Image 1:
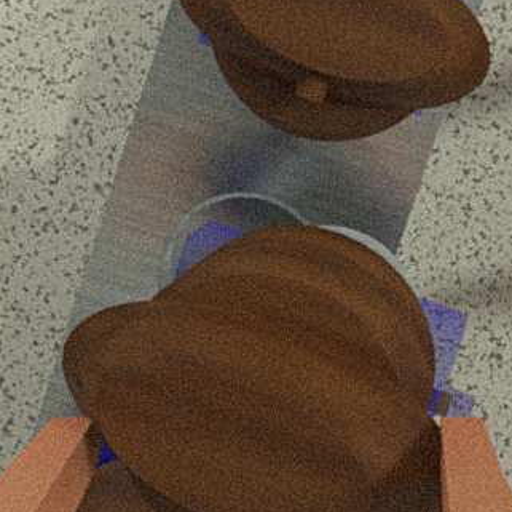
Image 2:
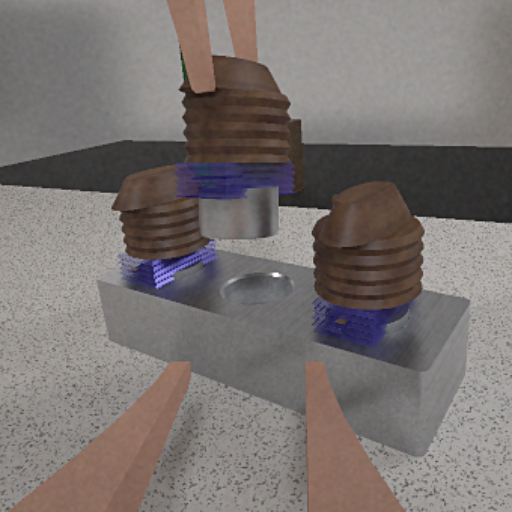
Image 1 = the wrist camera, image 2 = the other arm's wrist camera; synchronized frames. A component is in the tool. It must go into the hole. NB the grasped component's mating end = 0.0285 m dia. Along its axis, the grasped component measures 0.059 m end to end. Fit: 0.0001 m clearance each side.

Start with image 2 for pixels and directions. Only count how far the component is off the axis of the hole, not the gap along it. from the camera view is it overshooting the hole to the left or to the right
to the left

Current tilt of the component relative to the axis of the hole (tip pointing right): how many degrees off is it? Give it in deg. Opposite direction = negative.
-4

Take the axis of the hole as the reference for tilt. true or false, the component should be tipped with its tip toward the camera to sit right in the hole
false

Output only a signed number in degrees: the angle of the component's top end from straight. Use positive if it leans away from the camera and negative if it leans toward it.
10

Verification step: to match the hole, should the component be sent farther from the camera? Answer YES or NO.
YES
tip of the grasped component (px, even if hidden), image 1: (330, 313)
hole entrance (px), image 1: (242, 276)
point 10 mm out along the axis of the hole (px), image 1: (239, 290)
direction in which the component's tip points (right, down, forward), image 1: [0.12, -0.10, 0.99]
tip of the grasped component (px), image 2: (239, 233)
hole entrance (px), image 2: (257, 287)
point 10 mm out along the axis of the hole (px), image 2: (255, 264)
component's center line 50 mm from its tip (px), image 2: (236, 90)
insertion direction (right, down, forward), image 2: [0.05, 0.94, 0.34]
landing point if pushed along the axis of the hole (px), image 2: (246, 304)
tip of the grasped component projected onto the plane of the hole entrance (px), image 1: (327, 271)

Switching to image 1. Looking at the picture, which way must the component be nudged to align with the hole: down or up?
Down

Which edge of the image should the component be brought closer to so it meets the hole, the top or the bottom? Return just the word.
bottom
